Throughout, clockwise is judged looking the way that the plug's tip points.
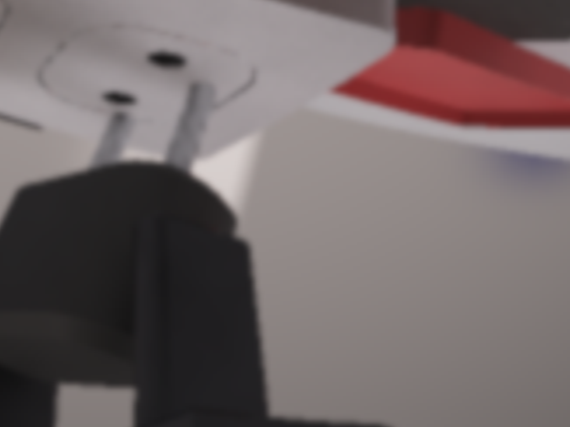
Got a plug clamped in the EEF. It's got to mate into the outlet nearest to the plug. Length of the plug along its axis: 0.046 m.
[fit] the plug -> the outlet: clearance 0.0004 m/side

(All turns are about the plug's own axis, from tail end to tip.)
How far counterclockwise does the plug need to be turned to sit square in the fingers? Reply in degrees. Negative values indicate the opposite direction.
10
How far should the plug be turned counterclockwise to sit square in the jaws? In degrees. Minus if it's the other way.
10
